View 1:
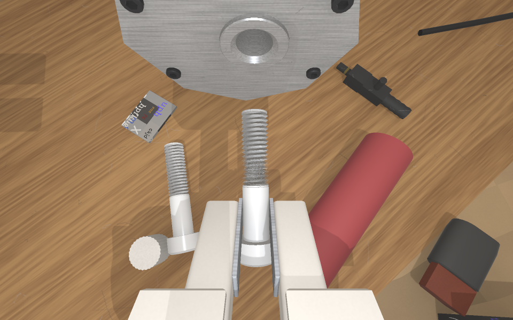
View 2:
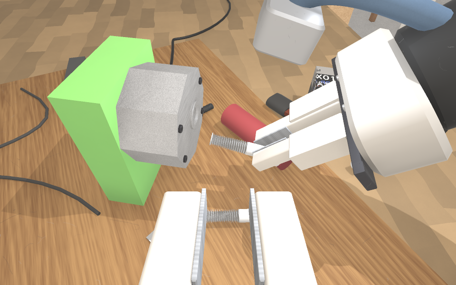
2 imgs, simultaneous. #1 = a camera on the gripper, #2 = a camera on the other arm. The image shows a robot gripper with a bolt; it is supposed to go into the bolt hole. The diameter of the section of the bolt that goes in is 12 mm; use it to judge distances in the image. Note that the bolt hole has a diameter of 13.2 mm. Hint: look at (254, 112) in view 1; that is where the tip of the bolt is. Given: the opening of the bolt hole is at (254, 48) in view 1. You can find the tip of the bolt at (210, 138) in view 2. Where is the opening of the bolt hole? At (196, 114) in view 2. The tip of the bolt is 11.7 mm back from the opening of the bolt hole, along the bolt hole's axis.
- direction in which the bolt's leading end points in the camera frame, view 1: [-0.02, -1.00, 0.05]
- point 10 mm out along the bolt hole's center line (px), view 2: (207, 116)
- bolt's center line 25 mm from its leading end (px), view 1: (255, 167)
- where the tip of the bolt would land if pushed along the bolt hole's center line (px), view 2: (197, 137)
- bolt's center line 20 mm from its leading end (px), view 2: (232, 144)
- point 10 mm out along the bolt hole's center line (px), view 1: (254, 73)
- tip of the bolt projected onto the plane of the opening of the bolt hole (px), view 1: (254, 88)
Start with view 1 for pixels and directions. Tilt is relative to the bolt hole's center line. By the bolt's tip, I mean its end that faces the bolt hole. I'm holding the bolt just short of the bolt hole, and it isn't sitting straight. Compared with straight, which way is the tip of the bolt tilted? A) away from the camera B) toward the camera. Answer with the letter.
B
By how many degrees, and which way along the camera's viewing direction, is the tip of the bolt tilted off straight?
11° toward the camera
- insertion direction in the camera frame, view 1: [0.00, -0.97, 0.24]
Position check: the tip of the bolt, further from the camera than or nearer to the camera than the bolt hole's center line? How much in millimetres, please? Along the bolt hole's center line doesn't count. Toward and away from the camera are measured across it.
26 mm further
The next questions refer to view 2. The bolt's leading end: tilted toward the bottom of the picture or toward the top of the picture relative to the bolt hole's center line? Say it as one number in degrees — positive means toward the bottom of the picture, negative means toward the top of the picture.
-7
